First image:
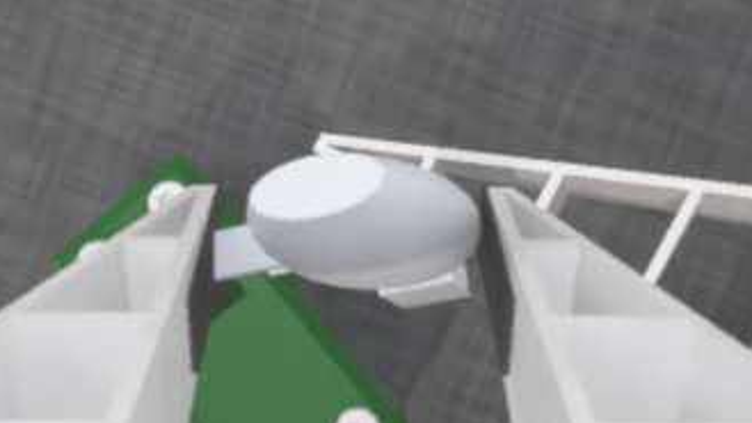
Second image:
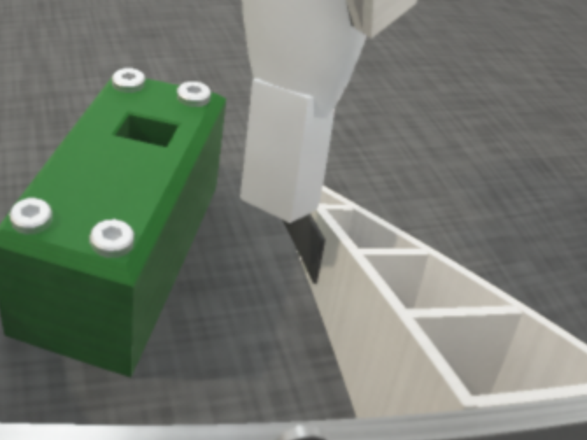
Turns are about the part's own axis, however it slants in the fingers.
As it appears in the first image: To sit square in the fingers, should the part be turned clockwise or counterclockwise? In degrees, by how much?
Clockwise, 10 deg

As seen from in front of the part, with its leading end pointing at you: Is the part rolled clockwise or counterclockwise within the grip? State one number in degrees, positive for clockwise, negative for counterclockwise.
10

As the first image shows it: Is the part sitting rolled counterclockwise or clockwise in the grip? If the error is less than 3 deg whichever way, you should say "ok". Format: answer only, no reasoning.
Counterclockwise

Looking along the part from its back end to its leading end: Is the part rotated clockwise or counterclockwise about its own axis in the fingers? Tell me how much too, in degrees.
Counterclockwise, 10 deg
